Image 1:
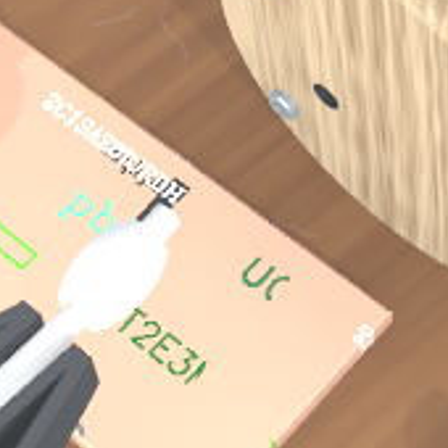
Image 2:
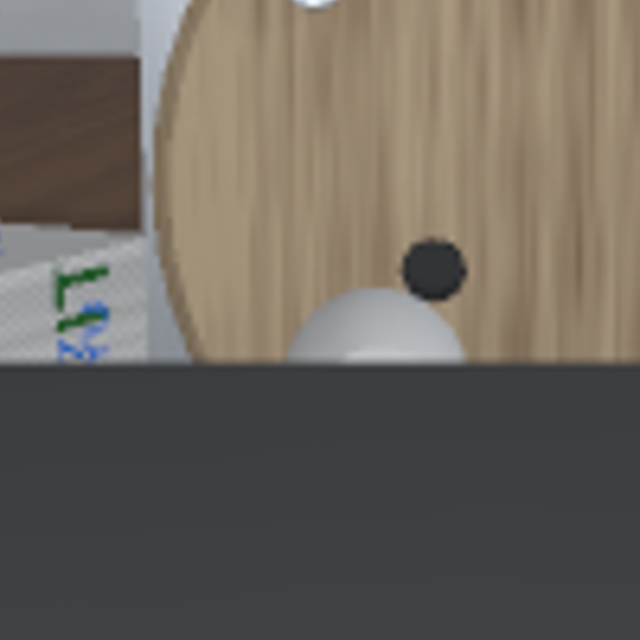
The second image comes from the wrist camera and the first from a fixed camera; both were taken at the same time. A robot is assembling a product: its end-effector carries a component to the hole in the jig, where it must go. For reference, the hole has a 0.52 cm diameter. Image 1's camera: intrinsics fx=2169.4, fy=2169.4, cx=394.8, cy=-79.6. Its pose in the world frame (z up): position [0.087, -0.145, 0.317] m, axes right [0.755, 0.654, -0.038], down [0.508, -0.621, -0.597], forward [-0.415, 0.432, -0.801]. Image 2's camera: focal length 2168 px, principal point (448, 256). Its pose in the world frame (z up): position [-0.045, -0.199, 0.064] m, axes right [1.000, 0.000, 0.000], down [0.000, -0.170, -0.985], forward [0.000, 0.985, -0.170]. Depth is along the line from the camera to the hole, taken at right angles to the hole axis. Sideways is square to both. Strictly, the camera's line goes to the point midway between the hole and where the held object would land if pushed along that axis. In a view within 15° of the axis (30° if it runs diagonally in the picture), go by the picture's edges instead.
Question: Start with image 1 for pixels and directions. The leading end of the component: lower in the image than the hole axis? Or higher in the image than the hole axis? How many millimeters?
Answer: 3.9 mm higher

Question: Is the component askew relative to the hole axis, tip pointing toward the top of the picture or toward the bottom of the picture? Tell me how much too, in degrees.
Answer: 3° up

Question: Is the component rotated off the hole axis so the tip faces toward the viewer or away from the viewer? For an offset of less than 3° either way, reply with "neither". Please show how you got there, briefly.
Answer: If it were straight, the component would be seen about 74° from end-on
It's seen about 73° from end-on
Its tail end leans 74 - 73 = 1° toward the viewer, so its tip points away from the viewer
Answer: neither

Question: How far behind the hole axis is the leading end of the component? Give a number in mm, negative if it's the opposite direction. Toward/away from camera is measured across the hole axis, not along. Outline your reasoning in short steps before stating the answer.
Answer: Tip at (169, 214), hole at (326, 96)
Gap along the axis ≈ 30.5 mm
Pushed straight in, it lands at (306, 80)
Its miss has a component of 2.9 px away from the viewer
Scale that way ≈ 2.32 px/mm
Offset = 2.9 / 2.32 = 1.2 mm
Answer: 1.2
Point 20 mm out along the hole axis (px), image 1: (237, 183)
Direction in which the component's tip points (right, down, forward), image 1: [0.61, -0.65, 0.46]
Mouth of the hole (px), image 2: (433, 270)
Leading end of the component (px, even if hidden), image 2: (371, 342)
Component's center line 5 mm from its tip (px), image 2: (373, 357)
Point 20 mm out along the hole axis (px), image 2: (431, 319)
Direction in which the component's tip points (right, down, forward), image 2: [-0.06, -0.17, 0.98]
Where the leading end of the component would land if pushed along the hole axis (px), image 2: (384, 264)
